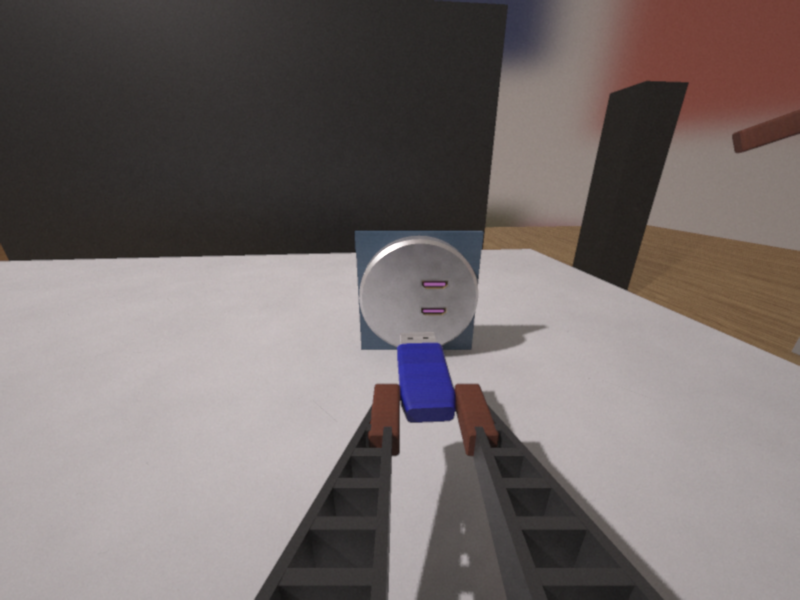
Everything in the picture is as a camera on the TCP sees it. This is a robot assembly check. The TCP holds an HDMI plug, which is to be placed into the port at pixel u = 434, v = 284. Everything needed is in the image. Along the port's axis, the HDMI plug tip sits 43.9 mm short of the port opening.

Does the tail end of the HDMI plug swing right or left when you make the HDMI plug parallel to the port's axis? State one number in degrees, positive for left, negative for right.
2

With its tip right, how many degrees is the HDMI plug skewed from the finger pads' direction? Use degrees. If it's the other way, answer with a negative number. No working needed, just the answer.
-3

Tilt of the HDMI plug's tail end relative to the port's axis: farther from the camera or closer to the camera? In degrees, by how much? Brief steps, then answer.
Tip at (416, 336)
30 mm back along its center line: (426, 389)
If it were straight, that would be at (421, 381)
The difference has a component of 9.9 px farther from the camera
At about 2.52 px/mm, that's 9.9 / 2.52 = 3.9 mm
Its tail end leans asin(3.9 / 30) = 7° that way, so its tip points closer to the camera
So: 7 degrees farther

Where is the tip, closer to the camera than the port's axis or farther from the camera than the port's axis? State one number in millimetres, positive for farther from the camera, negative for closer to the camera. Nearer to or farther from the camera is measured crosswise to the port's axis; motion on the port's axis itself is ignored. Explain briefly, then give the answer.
Tip at (416, 336), port at (434, 284)
Gap along the axis ≈ 43.9 mm
Pushed straight in, it lands at (412, 297)
Its miss has a component of 8.4 px farther from the camera
Scale that way ≈ 1.72 px/mm
Offset = 8.4 / 1.72 = 4.9 mm
So: 4.9

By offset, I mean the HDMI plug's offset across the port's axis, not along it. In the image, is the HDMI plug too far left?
Yes

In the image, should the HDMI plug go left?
No
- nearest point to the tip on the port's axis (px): (446, 319)
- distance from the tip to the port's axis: 14.1 mm
